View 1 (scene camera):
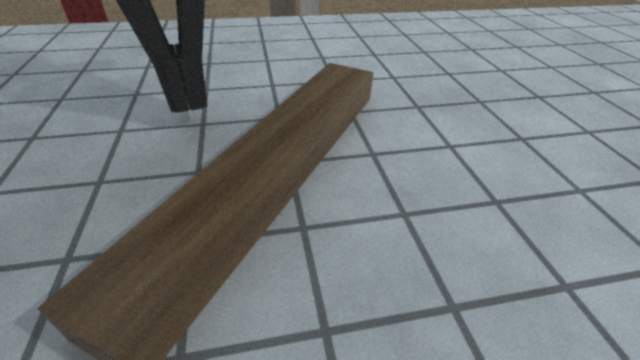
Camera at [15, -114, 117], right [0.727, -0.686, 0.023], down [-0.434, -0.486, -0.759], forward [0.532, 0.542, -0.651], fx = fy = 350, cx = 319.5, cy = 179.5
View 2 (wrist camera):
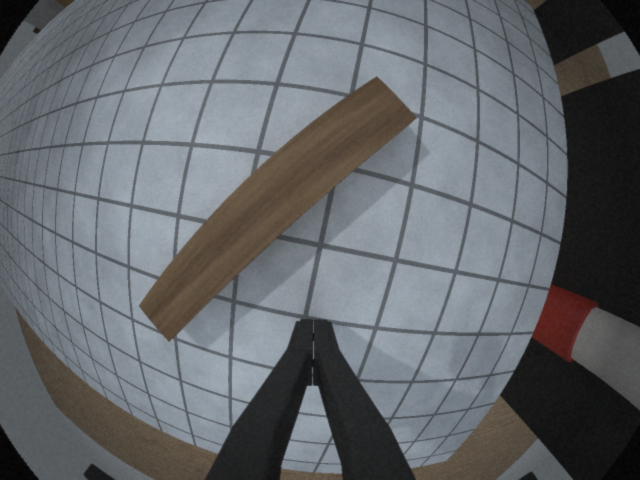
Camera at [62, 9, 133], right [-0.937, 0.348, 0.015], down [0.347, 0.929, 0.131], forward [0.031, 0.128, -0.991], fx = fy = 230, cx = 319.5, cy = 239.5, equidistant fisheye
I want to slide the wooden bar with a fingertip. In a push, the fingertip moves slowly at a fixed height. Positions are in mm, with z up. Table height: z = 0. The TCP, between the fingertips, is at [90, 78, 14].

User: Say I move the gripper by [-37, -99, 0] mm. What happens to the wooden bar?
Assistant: It slides, and turns counterclockwise by about 20° (seen from above).
